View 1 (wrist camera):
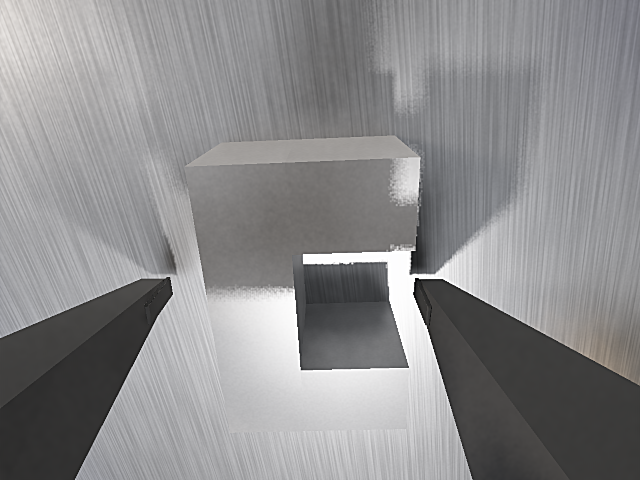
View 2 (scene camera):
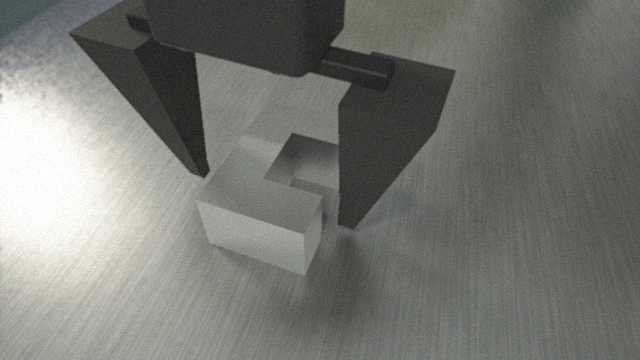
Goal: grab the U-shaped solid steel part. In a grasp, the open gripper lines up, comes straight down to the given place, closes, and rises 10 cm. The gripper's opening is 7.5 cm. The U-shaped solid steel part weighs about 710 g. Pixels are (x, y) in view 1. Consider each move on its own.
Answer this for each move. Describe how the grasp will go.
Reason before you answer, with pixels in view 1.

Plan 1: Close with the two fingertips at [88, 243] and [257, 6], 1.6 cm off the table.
Way in: clear.
Between the pads: nothing. They close 0.7 cm to the side of it.
Answer: The fingers miss it, and close on air.

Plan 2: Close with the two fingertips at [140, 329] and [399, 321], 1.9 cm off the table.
Way in: clear.
The fingers overlap it by 1.4 cm from their tips.
Width at the pads: 2.1 cm
Once gripped, the pads press on it head-on.
Weight: about 710 g
Center of mass: [300, 284], 1.6 cm horizontally from the middle of where it's gripped
The pads can hold that.
Answer: It's held firmly, and lifts cleanly.

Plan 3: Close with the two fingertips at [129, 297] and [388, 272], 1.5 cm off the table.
Way in: clear.
The fingers overlap it by 1.8 cm from their tips.
Width at the pads: 2.1 cm
Once gripped, the pads press on it head-on.
Weight: about 710 g
Center of mass: [300, 284], 1.0 cm horizontally from the middle of where it's gripped
The pads can hold that.
Answer: It's held firmly, and lifts cleanly.
